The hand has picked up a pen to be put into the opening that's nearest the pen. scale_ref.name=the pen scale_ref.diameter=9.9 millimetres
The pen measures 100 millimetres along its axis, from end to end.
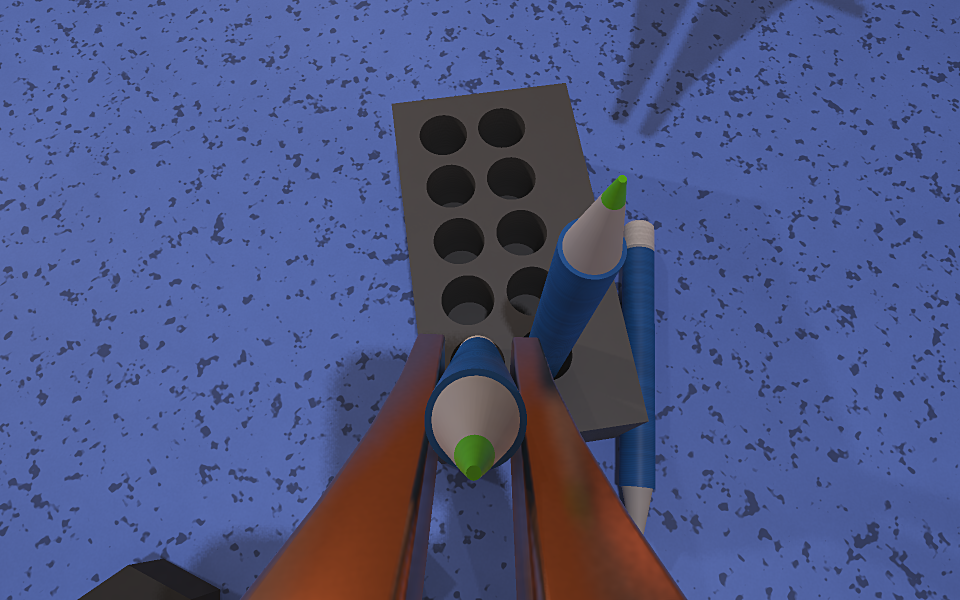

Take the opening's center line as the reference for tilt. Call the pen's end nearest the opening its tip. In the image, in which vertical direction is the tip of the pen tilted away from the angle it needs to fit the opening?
Up
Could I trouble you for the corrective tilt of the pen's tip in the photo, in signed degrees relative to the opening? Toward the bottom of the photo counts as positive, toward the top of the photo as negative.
+18°
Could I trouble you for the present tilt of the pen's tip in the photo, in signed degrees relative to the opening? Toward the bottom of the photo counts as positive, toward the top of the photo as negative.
-18°
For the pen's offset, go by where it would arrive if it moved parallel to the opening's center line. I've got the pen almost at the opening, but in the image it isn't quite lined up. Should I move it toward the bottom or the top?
bottom
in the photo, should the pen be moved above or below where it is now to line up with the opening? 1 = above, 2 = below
2
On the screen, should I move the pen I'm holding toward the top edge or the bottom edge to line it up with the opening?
bottom
